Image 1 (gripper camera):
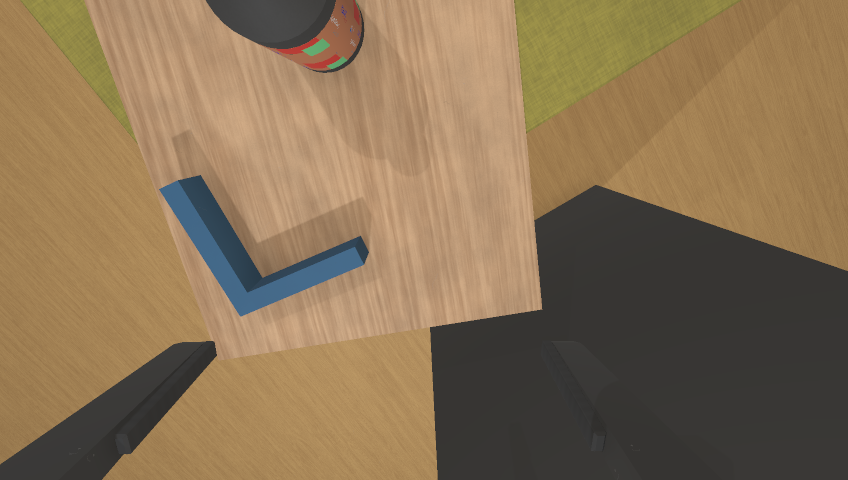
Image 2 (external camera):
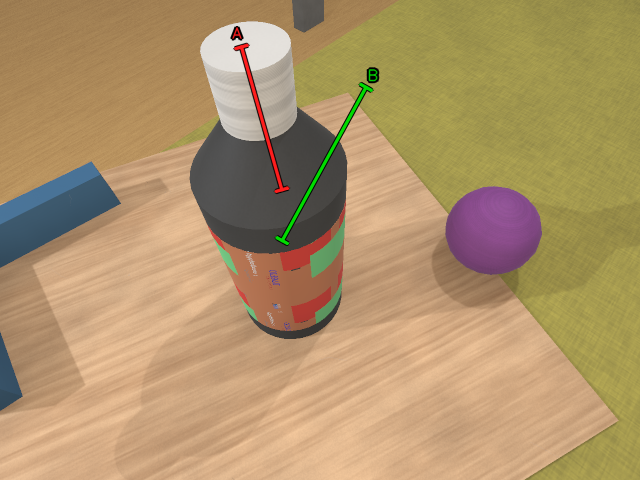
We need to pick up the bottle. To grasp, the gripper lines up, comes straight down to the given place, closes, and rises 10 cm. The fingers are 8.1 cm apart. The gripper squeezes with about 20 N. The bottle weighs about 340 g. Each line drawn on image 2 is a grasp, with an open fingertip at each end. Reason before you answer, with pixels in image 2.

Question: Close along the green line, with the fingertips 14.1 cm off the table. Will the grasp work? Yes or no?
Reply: Open fingertips: [282, 240] and [366, 87]
Way in: clear.
Between the pads: nothing. They close 0.9 cm to the side of it.
Answer: No
